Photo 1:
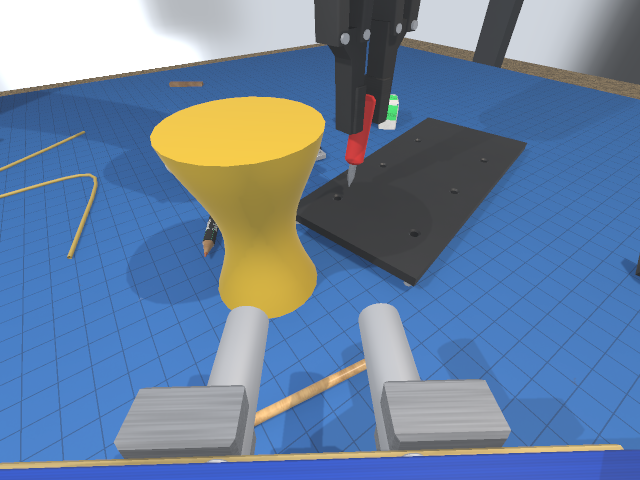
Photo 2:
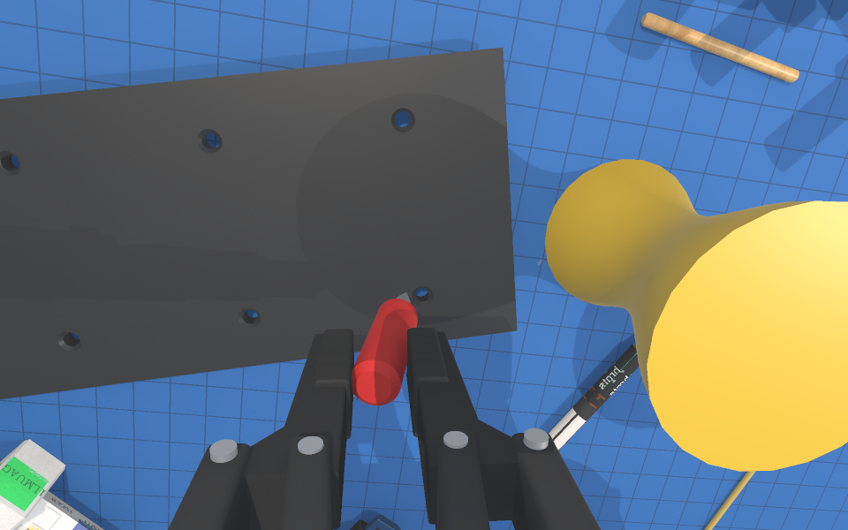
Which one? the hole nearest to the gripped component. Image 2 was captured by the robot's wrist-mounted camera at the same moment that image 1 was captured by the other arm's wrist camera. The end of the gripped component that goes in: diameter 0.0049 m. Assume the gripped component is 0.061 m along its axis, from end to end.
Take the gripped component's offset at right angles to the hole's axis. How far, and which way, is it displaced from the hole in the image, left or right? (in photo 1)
8 mm right
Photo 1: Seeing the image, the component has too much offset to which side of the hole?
The right
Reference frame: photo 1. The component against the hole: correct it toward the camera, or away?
toward the camera
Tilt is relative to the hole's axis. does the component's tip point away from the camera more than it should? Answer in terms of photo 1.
no
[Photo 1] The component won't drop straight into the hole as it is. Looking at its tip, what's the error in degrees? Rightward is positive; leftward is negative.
-7°
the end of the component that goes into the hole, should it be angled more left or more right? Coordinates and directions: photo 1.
right
